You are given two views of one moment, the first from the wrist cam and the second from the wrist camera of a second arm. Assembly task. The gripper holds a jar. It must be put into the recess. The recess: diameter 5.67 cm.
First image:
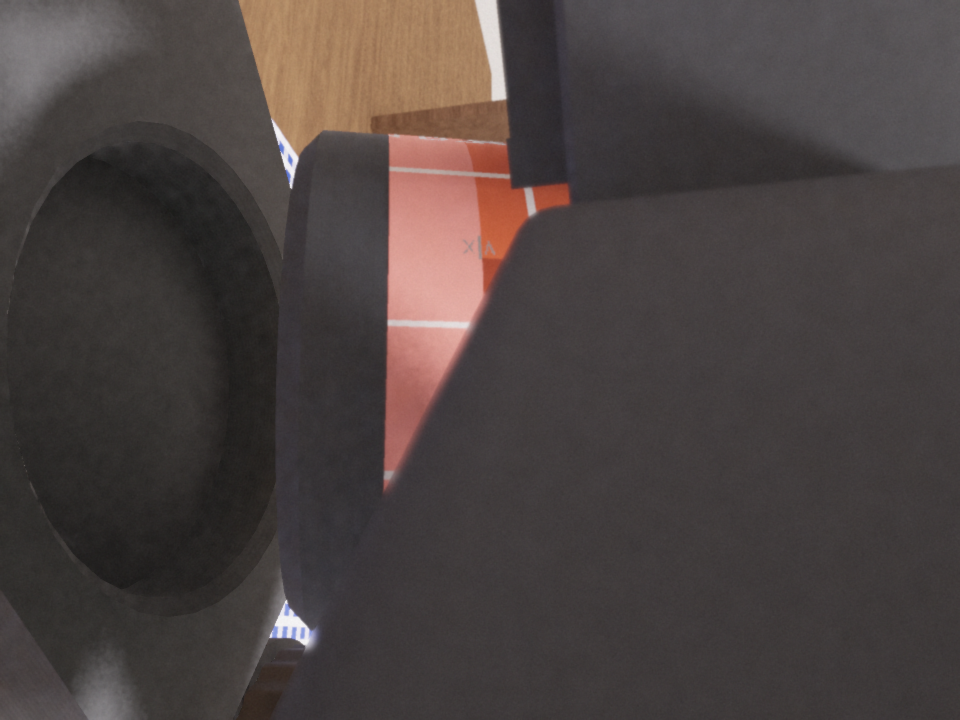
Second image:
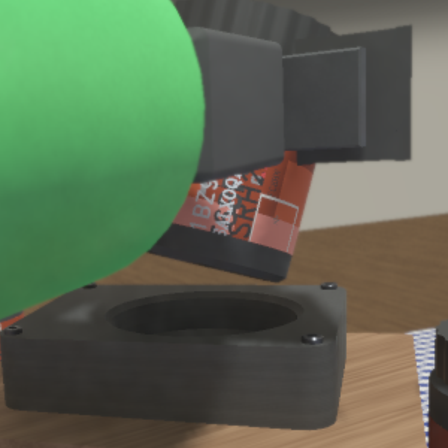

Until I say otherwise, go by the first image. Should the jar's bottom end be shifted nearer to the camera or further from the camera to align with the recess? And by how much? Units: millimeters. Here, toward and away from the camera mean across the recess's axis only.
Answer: Further, 6 mm
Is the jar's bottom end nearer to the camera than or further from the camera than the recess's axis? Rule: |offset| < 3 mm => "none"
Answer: Nearer
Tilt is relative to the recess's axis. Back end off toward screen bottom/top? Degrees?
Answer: Toward screen bottom, 5.2°
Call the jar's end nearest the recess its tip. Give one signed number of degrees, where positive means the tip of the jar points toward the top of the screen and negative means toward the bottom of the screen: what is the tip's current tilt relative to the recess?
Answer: 5.2
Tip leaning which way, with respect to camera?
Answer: Toward the camera.
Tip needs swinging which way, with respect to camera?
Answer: Away from the camera.
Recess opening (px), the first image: [204, 367]
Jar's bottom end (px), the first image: [306, 377]
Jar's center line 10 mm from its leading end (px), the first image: [392, 379]
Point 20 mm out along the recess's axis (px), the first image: [351, 356]
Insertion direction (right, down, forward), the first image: [-0.98, 0.07, 0.17]
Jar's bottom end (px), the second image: [191, 262]
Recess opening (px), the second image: [201, 311]
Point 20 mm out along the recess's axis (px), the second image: [199, 247]
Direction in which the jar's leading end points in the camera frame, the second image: [-0.24, 0.97, 0.05]
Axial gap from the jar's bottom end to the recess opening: 16 mm
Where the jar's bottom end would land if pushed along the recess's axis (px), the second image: [194, 315]
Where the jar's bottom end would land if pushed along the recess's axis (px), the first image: [178, 386]
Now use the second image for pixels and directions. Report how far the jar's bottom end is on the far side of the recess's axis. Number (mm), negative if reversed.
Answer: -6
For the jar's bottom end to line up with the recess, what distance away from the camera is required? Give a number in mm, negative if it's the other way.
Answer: 6
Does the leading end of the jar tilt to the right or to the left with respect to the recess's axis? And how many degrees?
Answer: Left, 16.4°
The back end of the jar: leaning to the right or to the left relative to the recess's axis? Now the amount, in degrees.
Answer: Right, 16.4°
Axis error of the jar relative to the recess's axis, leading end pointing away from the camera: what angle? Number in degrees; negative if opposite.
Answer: -10.7
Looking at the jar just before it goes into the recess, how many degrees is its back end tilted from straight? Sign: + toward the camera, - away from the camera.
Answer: -10.7°
